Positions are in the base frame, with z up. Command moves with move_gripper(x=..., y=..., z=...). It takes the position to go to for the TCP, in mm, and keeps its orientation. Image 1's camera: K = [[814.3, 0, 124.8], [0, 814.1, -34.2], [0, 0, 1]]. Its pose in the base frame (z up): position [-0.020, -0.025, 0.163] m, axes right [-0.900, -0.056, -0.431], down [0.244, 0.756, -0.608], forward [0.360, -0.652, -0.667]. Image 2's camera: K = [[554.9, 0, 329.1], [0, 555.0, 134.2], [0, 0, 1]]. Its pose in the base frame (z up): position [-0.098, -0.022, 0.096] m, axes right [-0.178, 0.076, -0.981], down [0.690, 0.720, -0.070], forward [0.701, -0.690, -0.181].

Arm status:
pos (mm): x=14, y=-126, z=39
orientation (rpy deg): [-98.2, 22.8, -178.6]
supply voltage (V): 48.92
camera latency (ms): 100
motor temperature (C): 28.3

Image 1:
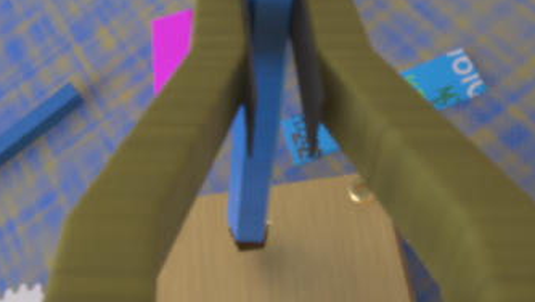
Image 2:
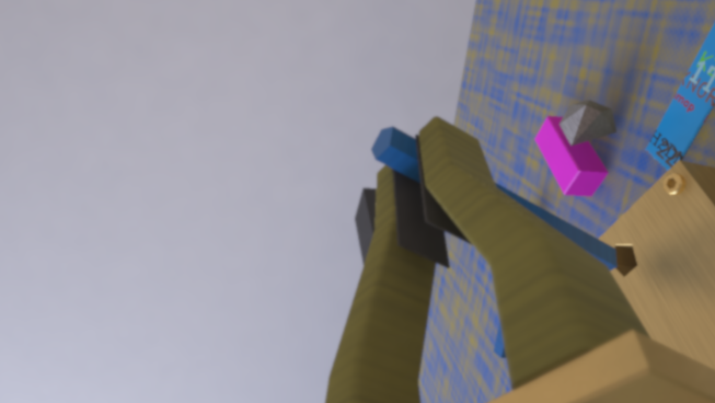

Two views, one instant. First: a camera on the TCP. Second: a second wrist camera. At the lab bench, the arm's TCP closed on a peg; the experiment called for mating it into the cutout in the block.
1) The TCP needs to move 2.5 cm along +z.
move_gripper(x=14, y=-126, z=64)
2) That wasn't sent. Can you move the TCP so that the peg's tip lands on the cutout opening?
move_gripper(x=17, y=-129, z=29)
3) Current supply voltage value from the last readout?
48.92 V
